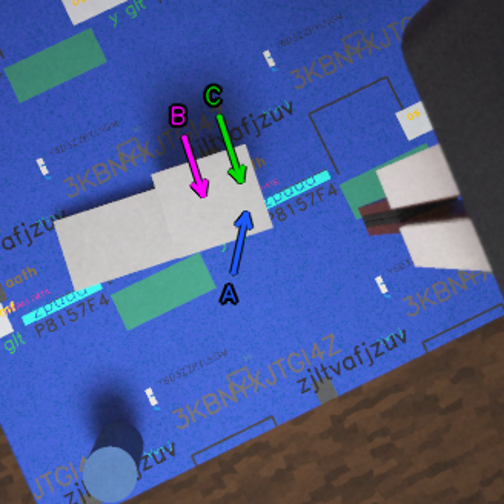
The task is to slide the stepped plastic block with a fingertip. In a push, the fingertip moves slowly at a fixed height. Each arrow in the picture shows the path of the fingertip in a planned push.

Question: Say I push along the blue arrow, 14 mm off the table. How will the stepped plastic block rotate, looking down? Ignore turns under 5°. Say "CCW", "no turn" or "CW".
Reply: CCW
